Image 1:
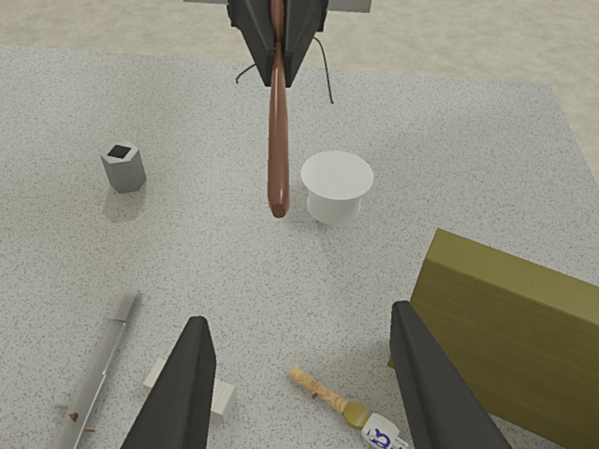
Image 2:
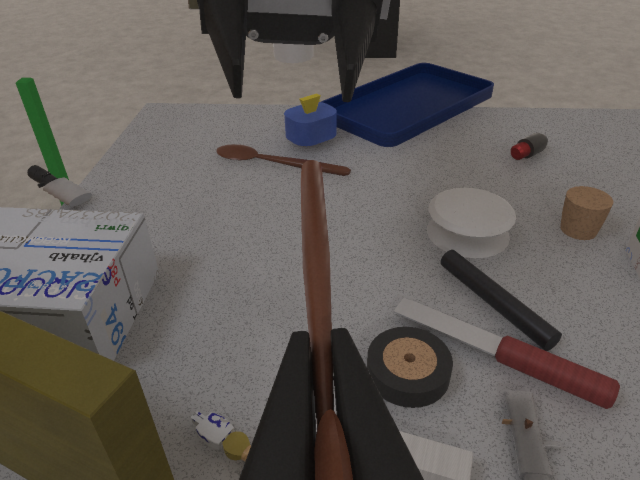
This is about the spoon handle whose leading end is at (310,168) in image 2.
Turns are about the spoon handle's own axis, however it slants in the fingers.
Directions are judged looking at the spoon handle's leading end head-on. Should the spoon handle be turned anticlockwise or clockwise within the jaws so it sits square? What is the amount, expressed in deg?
clockwise, 9°
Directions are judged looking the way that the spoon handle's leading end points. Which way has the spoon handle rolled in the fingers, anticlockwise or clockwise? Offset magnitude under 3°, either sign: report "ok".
clockwise
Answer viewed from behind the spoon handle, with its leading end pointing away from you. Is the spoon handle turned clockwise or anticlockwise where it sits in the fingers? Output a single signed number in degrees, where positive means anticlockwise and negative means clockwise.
-9
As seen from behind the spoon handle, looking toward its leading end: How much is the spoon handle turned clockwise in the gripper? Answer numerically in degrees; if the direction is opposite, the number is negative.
9
